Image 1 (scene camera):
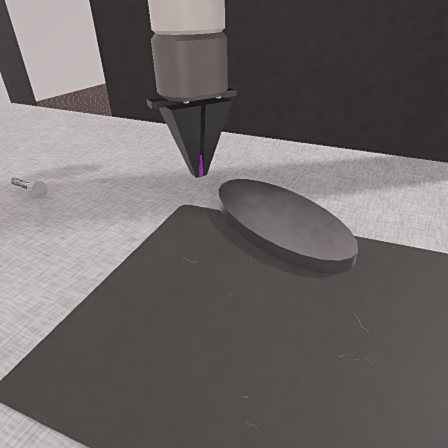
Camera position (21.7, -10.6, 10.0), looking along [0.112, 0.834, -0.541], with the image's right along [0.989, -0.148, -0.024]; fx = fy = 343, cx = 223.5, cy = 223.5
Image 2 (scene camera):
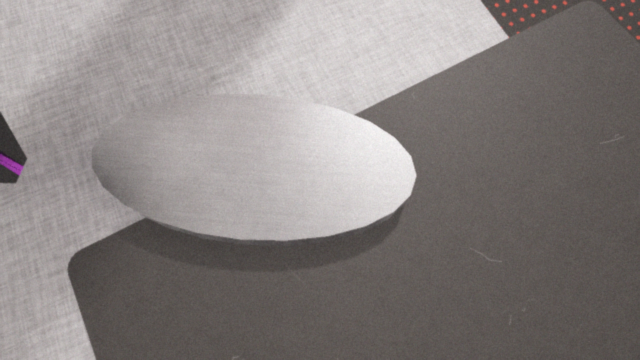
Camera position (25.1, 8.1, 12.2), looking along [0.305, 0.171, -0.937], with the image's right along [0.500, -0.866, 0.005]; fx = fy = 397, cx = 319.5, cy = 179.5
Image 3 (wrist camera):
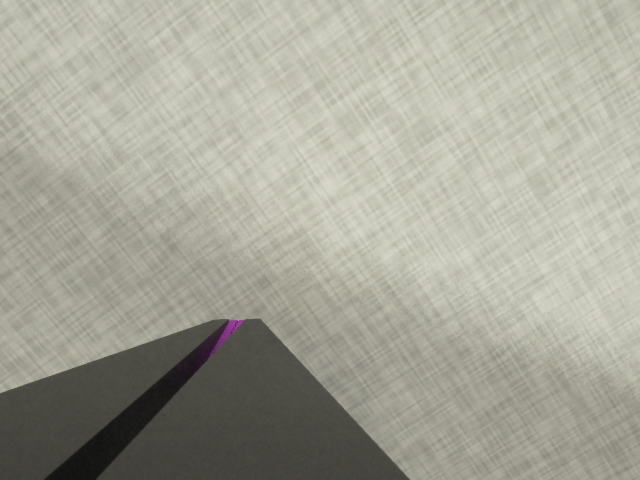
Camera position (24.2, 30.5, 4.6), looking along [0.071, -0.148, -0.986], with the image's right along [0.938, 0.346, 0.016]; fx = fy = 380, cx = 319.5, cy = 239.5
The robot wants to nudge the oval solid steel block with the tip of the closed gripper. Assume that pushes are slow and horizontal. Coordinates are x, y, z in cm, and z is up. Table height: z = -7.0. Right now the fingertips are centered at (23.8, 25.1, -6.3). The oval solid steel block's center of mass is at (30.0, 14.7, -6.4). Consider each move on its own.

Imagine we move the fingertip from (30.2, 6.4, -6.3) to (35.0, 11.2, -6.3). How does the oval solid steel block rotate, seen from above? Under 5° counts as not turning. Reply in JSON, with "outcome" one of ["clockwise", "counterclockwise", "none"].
{"outcome": "counterclockwise"}

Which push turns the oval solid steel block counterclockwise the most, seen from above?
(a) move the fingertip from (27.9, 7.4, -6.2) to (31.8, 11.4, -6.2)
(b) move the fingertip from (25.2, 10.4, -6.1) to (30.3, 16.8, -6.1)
(a)

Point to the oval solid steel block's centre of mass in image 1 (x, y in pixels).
(278, 217)
